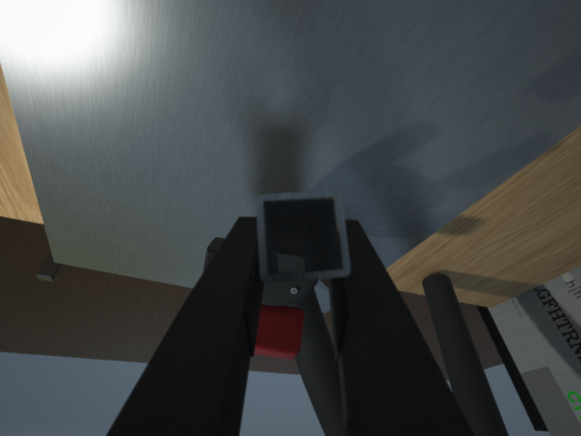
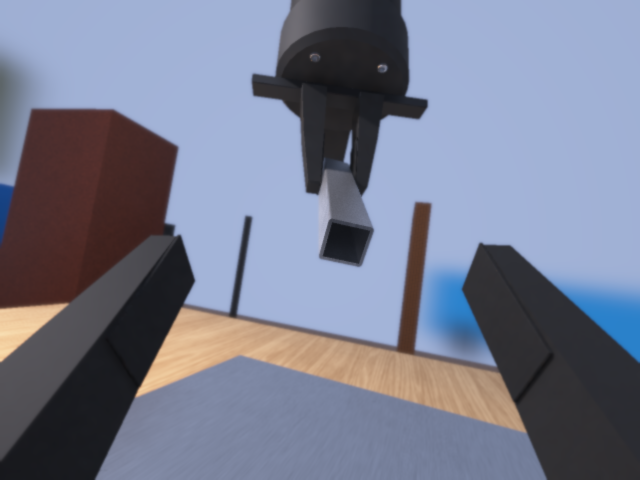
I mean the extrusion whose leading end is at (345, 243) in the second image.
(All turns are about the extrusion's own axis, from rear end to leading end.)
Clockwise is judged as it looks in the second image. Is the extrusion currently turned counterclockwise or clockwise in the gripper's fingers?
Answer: Clockwise

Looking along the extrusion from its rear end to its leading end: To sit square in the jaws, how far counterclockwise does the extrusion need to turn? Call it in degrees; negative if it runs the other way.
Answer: -6

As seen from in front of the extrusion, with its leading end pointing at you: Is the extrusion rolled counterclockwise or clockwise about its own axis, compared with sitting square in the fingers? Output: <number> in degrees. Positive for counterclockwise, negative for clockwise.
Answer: -6

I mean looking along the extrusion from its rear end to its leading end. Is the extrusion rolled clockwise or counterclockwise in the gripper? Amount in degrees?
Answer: Counterclockwise, 6°

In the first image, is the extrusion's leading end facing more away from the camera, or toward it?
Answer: Away
